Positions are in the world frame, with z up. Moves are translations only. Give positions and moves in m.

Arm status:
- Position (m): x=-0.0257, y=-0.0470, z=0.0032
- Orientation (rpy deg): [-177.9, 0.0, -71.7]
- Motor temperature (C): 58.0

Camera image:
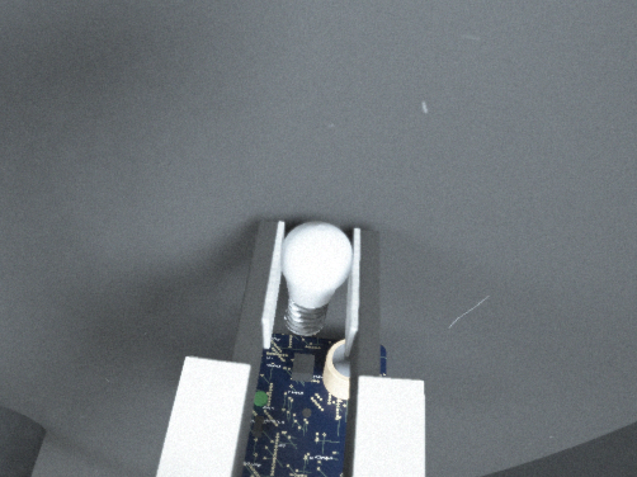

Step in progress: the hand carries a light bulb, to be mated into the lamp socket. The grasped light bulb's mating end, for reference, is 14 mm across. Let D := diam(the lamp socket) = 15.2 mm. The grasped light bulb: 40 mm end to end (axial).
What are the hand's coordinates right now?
x=-0.0257, y=-0.0470, z=0.0032
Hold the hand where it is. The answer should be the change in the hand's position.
x=0.0000, y=0.0000, z=0.0000
